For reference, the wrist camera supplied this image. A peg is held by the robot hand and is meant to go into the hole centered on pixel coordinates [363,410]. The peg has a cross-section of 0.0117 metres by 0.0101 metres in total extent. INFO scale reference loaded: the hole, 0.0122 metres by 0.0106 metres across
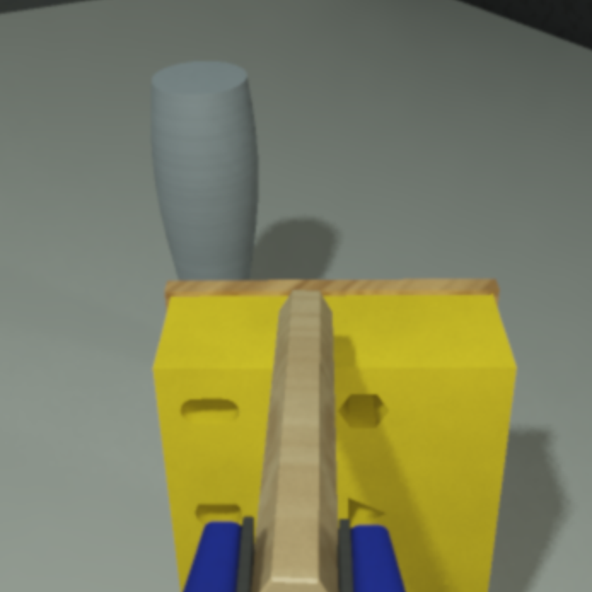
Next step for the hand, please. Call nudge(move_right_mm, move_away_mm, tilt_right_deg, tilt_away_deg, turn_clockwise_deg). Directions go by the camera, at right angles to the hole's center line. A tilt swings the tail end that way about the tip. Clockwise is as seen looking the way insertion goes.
nudge(12.2, 30.9, 0, 9, -2)
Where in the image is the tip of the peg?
(305, 310)
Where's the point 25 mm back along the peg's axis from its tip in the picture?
(303, 371)
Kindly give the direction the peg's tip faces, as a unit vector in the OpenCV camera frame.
[0.03, -0.32, 0.95]
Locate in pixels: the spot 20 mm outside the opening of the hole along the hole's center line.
(368, 476)
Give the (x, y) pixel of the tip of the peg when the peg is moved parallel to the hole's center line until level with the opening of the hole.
(305, 305)
